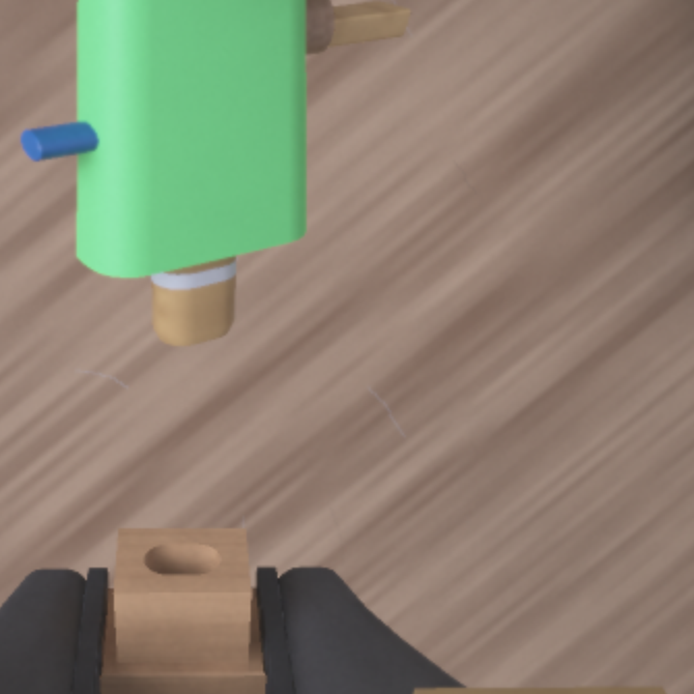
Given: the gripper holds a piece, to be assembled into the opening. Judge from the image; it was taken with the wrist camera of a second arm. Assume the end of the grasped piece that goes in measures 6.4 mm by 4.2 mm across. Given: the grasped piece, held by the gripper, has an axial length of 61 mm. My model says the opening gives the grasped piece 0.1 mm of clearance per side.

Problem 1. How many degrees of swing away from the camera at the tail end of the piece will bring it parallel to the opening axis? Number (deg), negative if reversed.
0
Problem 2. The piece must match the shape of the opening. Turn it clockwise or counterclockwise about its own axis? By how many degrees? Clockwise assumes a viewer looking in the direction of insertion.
clockwise, 30°
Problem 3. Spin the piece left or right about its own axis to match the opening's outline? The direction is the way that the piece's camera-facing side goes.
left
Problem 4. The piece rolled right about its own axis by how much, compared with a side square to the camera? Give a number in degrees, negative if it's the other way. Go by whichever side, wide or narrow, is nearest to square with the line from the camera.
31
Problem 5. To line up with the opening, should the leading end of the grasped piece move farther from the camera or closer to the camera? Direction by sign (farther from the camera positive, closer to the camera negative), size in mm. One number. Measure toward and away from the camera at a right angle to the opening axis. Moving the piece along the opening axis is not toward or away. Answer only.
-0.9
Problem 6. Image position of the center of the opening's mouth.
[182, 559]
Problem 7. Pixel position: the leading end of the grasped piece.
[193, 332]
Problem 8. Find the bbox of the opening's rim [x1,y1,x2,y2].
[144, 544, 220, 574]
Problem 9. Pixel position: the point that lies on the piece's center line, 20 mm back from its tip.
[194, 36]
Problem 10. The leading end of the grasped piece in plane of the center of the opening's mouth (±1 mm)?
no
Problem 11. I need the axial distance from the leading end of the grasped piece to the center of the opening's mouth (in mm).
20.7 mm
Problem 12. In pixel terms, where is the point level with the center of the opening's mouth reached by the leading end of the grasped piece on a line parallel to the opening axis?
[193, 552]
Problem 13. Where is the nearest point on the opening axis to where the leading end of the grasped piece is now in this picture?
[180, 338]
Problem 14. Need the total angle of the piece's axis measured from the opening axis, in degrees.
0°
